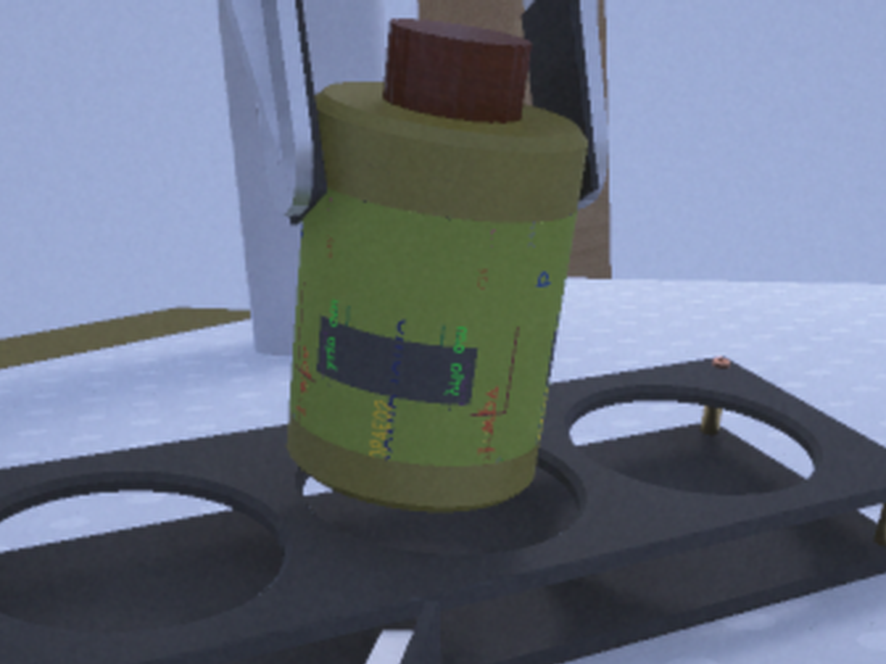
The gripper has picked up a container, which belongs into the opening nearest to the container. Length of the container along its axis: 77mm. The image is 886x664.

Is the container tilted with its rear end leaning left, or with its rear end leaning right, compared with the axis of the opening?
Right
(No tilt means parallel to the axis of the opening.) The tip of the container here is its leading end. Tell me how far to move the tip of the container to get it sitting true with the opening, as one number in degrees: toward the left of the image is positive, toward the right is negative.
-3°
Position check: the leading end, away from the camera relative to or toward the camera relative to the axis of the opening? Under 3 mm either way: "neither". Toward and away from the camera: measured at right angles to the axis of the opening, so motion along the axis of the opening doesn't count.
Toward
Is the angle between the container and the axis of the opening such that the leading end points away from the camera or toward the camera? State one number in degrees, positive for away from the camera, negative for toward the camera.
-3
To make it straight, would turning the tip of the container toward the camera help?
No
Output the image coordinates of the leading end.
[410, 464]
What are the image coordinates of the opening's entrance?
[442, 483]
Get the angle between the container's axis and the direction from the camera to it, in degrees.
68
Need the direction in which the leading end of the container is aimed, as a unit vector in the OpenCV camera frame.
[-0.15, 0.87, 0.47]
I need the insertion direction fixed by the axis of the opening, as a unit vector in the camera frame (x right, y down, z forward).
[-0.10, 0.84, 0.53]
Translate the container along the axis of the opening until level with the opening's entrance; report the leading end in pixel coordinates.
[408, 509]
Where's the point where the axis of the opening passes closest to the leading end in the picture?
[445, 439]
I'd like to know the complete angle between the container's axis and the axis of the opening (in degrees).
5
